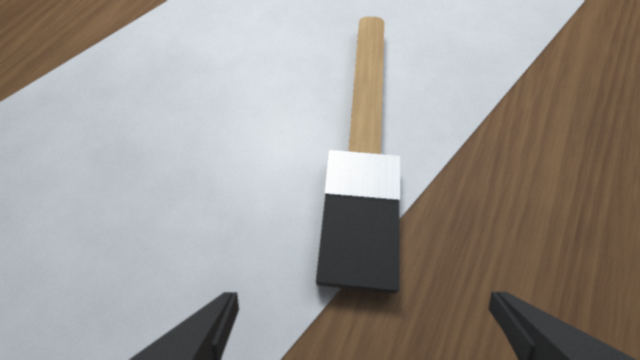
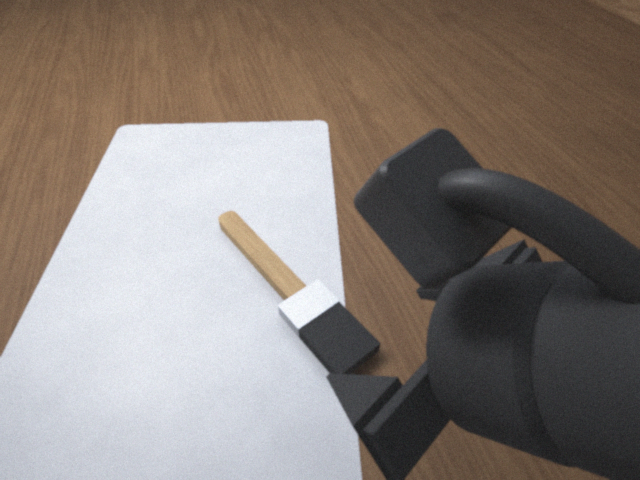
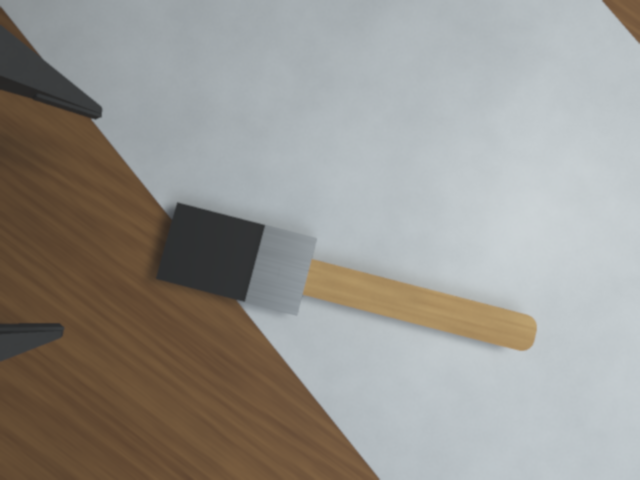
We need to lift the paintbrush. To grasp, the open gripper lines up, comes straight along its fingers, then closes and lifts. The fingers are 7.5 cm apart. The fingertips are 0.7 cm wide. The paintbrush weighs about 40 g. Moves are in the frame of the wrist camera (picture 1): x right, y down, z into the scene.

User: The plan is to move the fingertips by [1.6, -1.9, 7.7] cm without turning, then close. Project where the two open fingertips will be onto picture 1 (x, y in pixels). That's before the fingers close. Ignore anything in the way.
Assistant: [303, 211] and [443, 210]

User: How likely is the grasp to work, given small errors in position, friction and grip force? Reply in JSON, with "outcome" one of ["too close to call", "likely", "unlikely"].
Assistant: {"outcome": "likely"}

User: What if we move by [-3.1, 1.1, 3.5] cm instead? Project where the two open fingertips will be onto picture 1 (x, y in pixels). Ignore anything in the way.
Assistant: [185, 296] and [368, 295]
